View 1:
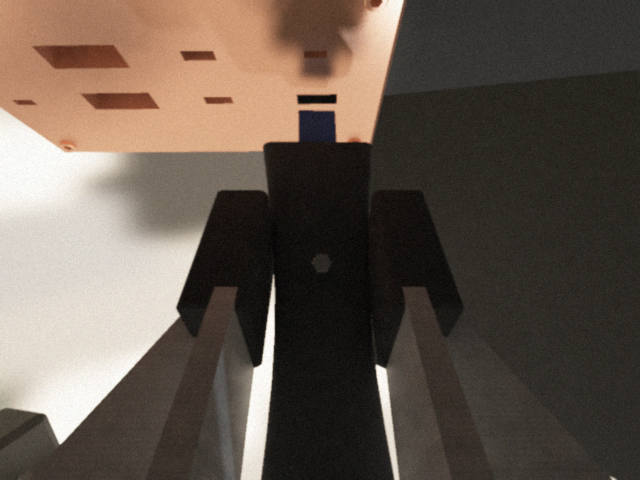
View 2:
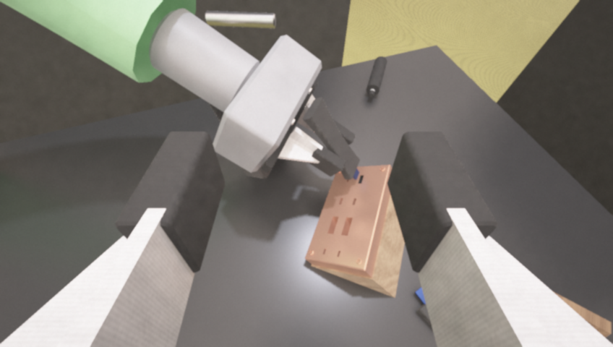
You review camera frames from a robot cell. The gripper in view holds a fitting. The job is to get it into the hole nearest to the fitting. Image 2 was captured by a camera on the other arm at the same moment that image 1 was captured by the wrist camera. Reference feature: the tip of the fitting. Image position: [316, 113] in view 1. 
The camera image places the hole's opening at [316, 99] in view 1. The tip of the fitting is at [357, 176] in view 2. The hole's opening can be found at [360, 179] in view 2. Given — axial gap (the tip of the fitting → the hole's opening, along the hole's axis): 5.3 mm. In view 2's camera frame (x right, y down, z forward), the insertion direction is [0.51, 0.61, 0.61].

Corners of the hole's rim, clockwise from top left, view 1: [296, 94], [337, 94], [336, 103], [297, 104]
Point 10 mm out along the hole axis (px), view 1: [316, 135]
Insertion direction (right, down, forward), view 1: [0.00, -0.96, 0.28]
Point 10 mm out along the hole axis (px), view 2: [356, 172]
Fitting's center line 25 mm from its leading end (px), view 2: [345, 158]
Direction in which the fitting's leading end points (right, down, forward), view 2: [0.52, 0.63, 0.58]
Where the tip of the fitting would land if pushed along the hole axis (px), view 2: [359, 179]
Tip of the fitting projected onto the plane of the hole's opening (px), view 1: [316, 94]
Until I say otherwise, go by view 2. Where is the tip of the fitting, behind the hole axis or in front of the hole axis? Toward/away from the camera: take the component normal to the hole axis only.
Behind
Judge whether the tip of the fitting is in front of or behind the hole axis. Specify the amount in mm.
Behind, 1.1 mm
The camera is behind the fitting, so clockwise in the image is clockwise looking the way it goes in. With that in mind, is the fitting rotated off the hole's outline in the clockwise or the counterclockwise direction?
It's rotated off in the clockwise direction.
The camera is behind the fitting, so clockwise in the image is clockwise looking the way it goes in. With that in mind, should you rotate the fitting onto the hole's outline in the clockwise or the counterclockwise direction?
Rotate it in the counterclockwise direction.
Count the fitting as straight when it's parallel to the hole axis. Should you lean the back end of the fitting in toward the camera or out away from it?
toward
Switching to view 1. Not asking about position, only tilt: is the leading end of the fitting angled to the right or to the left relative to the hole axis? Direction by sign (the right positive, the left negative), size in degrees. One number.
-1.6
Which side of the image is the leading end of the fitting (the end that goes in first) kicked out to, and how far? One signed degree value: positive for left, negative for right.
1.6°
